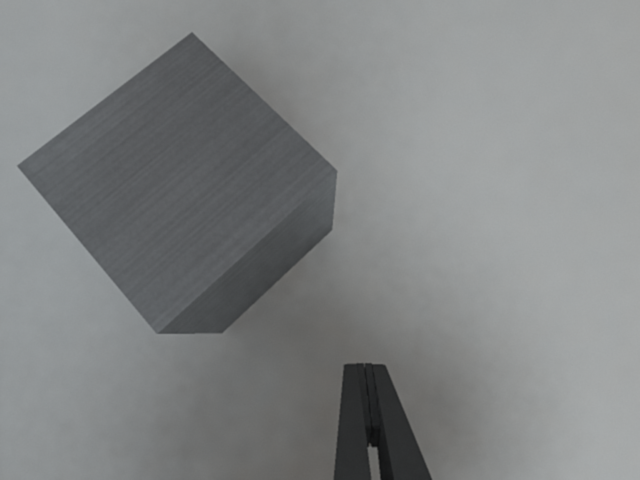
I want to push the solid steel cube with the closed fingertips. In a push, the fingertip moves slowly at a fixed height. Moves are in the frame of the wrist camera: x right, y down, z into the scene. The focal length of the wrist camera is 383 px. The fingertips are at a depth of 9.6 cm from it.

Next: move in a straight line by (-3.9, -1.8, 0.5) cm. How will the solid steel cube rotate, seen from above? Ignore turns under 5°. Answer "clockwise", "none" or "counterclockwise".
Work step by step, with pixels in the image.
The push goes from (363, 371) to (211, 297).
In the image, it goes mostly left.
The center of mass is at (209, 204). Projected to the push's height, it's at (217, 214).
The push's line passes below the center of mass.
Pushing left, below the center of mass, turns it clockwise.
Answer: clockwise

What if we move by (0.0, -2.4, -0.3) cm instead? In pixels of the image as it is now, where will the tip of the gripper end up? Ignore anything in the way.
(364, 277)
